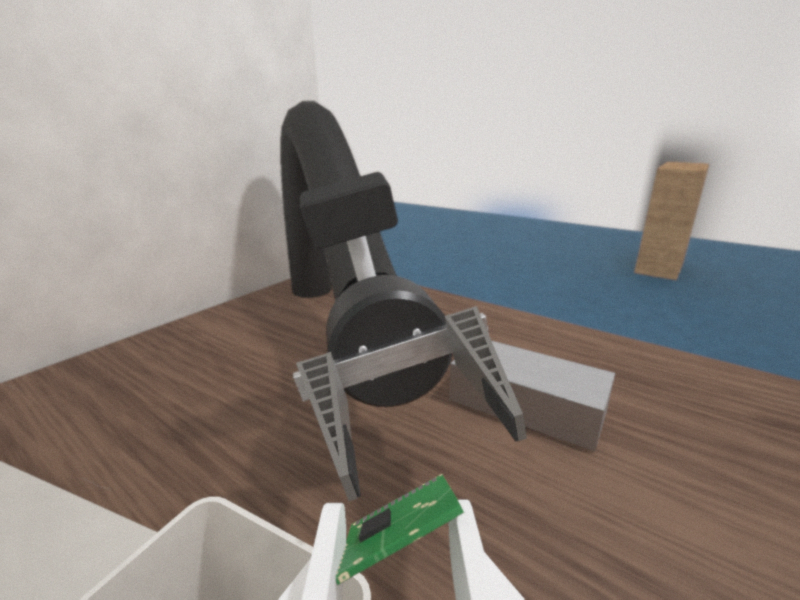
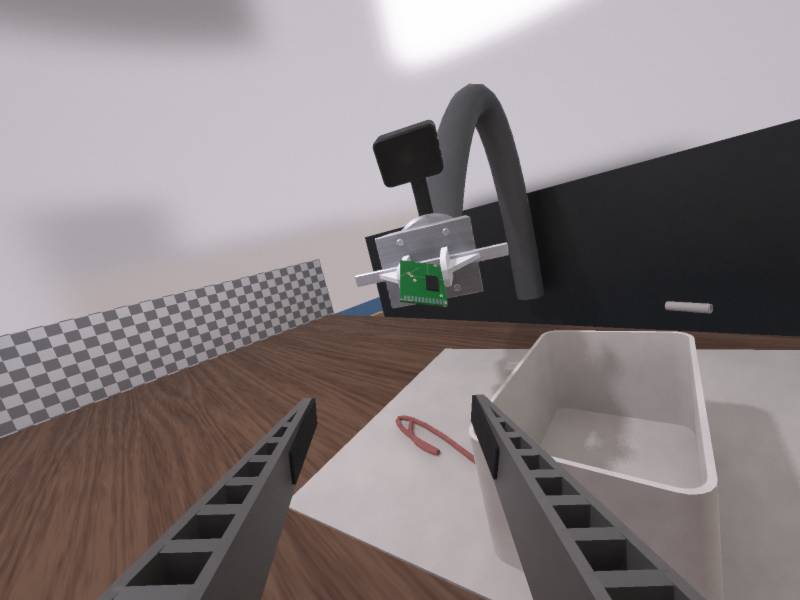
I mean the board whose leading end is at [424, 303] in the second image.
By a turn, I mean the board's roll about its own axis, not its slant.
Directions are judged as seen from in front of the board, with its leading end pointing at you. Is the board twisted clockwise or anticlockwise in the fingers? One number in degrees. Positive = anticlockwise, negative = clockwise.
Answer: -26
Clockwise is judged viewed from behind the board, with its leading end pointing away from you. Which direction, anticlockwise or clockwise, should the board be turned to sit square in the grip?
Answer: Clockwise
